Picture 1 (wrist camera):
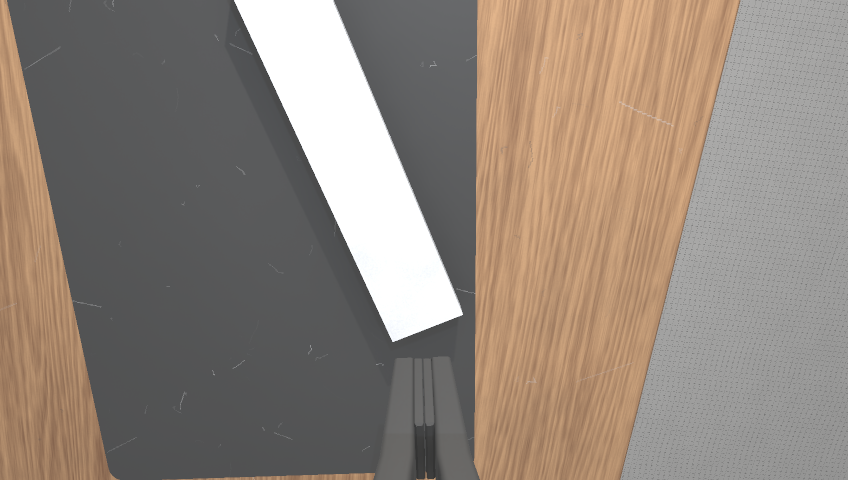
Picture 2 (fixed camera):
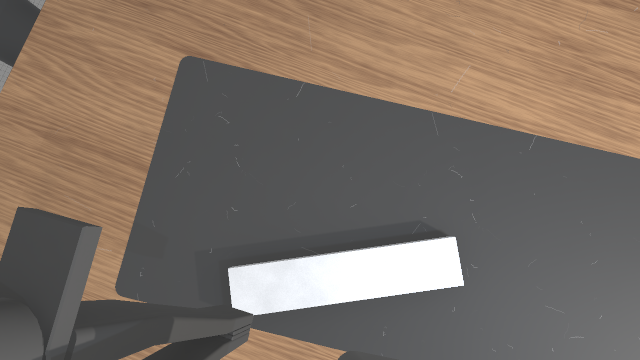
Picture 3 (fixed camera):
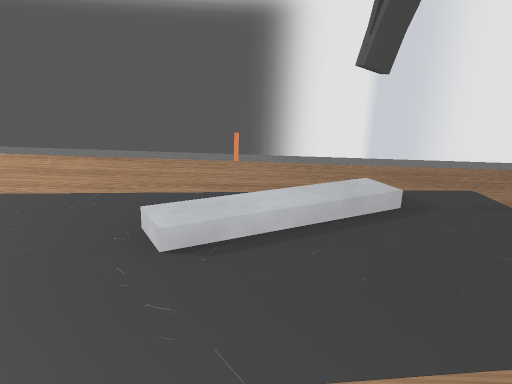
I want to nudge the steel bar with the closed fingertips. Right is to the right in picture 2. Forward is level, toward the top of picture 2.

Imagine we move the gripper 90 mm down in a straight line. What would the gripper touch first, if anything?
The steel bar
